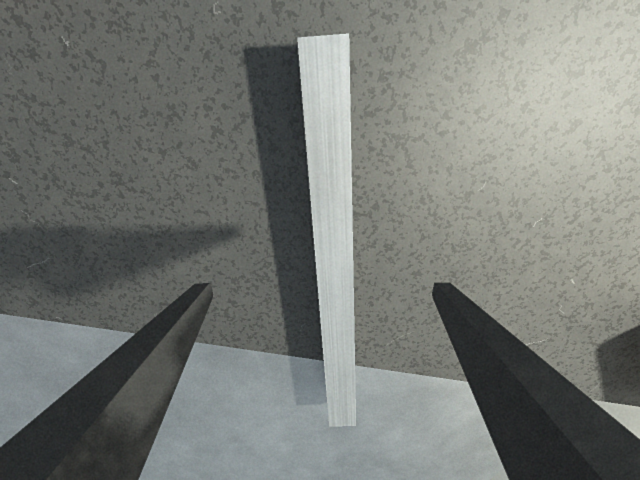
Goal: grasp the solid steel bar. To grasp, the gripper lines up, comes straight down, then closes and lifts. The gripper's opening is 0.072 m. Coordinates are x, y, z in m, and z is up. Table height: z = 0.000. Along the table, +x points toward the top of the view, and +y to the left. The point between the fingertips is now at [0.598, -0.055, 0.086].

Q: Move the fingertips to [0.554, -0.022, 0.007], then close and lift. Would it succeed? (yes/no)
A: no

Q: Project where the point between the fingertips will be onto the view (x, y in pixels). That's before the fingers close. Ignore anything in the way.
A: [269, 273]

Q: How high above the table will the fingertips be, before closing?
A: 0.007 m
